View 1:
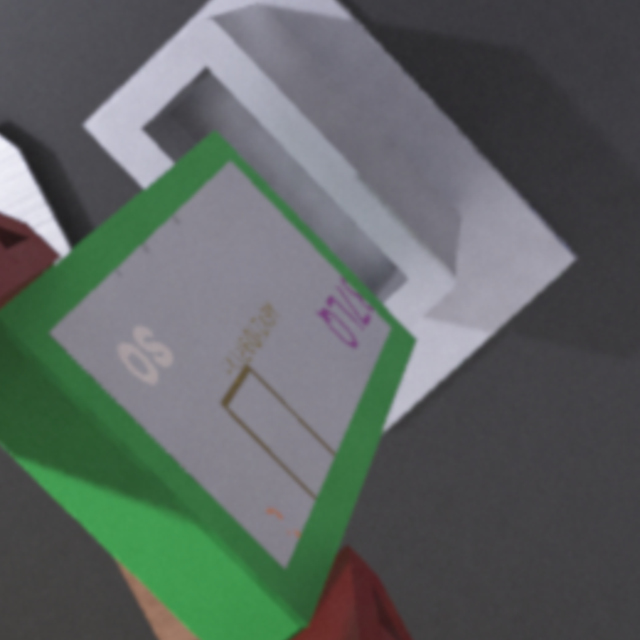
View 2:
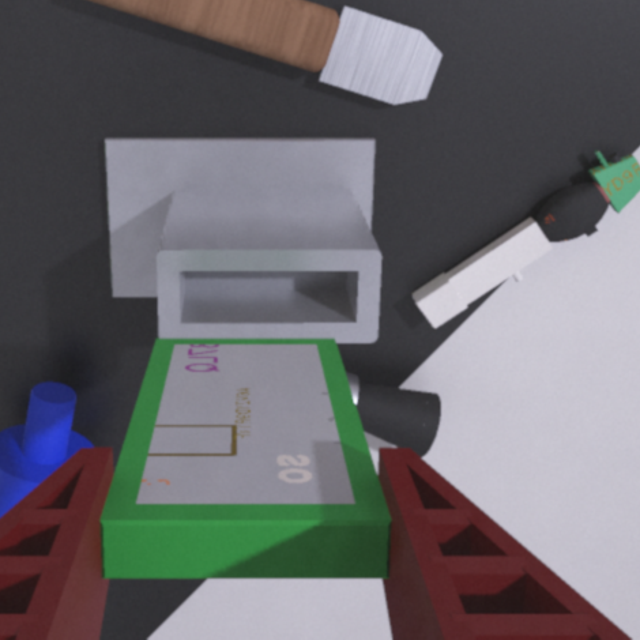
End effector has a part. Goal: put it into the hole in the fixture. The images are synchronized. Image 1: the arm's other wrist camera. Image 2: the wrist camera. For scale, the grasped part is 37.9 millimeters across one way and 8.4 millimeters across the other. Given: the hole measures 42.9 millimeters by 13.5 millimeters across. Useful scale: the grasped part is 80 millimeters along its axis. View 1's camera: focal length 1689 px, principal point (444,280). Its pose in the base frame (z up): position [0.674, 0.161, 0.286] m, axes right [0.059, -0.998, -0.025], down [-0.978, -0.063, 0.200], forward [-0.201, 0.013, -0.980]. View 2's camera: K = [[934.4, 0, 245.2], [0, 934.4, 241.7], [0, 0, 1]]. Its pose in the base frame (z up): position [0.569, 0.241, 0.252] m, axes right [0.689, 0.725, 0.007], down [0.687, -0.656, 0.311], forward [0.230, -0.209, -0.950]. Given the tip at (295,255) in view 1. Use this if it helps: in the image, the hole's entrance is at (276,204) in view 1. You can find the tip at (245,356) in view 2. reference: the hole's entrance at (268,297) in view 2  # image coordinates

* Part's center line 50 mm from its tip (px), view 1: (203,385)
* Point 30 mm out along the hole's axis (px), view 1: (247,240)
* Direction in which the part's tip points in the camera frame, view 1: [0.10, -0.28, 0.95]
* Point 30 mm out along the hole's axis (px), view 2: (273,349)
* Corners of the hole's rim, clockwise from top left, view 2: (179,271), (358,270), (356,322), (180,323)
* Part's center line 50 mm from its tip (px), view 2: (245,454)
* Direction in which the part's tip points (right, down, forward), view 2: [0.00, -0.20, 0.98]
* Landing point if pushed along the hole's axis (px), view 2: (244,307)
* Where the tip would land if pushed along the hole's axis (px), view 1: (316,220)

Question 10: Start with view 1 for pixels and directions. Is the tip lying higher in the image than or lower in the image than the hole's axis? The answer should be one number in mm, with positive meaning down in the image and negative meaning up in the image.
2.4

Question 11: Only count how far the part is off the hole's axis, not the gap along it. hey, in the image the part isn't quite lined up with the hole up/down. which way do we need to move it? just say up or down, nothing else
up

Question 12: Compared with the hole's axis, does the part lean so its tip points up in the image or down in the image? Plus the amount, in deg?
Up, 4.9 degrees

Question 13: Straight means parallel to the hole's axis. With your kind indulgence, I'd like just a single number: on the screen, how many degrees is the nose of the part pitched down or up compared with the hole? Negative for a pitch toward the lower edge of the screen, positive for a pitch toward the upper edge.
+4.9°

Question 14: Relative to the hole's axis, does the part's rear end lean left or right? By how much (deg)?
Left, 4.6 degrees

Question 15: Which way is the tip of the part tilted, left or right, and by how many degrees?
Right, 4.6 degrees
